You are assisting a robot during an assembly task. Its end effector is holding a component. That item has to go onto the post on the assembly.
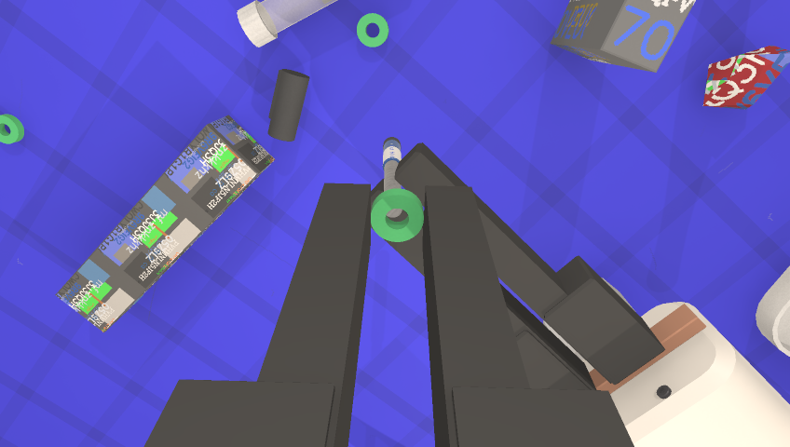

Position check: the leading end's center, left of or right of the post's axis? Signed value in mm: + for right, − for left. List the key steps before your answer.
Leading end at (397,211), post at (392,209)
Gap along the axis ≈ 7.7 mm
Pushed straight on, it lands at (396,202)
Its miss has a component of 4.5 px right
Scale that way ≈ 3.18 px/mm
Offset = 4.5 / 3.18 = 1.4 mm
So: 1.4

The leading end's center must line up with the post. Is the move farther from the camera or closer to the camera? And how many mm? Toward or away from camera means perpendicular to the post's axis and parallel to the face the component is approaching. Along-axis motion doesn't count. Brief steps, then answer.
Leading end at (397,211), post at (392,209)
Gap along the axis ≈ 7.7 mm
Pushed straight on, it lands at (396,202)
Its miss has a component of 7.6 px closer to the camera
Scale that way ≈ 2.94 px/mm
Offset = 7.6 / 2.94 = 2.6 mm
So: 2.6 mm farther

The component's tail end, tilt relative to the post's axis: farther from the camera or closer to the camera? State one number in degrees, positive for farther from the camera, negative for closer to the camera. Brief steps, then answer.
If it were straight, the component would be seen about 23° from end-on
It's seen about 27° from end-on
Its tail end leans 27 - 23 = 4° farther from the camera, so its leading end points closer to the camera
So: 4

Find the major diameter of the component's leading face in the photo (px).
52

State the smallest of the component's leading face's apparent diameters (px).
46

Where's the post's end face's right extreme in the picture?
(399,209)
